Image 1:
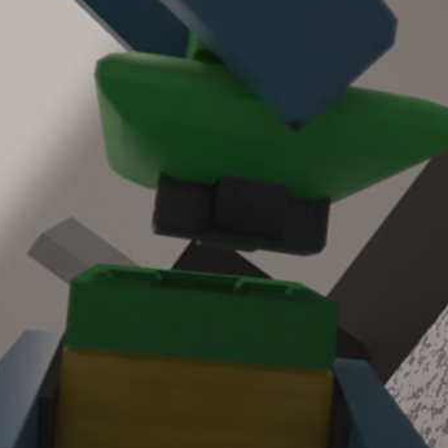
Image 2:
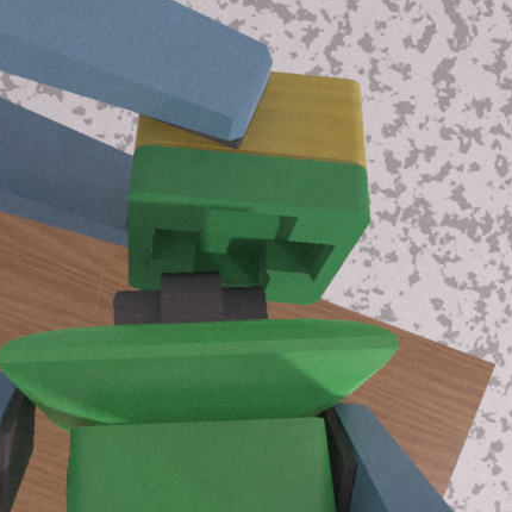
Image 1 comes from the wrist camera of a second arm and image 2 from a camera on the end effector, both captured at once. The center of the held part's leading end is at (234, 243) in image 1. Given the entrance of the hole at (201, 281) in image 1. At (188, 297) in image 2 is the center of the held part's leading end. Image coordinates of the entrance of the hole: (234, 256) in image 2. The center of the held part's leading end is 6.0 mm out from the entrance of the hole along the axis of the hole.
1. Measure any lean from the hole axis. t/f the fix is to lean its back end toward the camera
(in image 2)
true
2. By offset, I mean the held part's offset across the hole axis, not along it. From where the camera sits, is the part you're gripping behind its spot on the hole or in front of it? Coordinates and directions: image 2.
Behind
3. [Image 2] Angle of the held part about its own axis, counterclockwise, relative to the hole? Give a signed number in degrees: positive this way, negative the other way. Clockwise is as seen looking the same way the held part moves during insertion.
3
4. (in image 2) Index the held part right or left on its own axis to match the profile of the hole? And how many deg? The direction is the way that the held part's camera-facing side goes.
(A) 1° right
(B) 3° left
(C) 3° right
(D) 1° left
C
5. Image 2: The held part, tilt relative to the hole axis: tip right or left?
left
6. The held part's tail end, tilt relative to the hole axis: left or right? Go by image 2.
right
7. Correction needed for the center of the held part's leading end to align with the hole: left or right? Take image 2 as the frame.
right
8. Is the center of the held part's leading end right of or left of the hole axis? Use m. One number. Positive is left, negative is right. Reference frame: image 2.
0.0069
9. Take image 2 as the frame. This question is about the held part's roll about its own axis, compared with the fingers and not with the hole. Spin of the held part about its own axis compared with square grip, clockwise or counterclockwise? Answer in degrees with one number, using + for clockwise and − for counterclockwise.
-3
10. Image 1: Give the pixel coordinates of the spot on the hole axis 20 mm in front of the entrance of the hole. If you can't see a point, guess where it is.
(214, 142)
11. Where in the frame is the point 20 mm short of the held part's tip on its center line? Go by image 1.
(252, 101)
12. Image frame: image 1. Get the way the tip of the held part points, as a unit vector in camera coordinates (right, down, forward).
[-0.14, 0.97, -0.18]
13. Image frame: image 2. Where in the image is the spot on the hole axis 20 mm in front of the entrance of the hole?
(230, 383)
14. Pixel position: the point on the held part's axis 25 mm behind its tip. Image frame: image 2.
(197, 466)
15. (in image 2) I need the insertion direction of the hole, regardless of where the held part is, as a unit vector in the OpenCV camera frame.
[0.08, -0.88, 0.48]
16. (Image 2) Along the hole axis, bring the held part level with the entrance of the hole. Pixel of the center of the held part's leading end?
(190, 262)
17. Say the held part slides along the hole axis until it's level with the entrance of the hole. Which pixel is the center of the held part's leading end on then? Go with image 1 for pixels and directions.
(230, 288)
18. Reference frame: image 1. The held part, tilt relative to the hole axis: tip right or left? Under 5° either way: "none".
none
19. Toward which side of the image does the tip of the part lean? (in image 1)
Left
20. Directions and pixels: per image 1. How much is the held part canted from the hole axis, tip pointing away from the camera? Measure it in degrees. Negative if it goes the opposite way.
-7
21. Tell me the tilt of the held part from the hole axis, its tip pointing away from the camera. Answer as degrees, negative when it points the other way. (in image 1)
-7
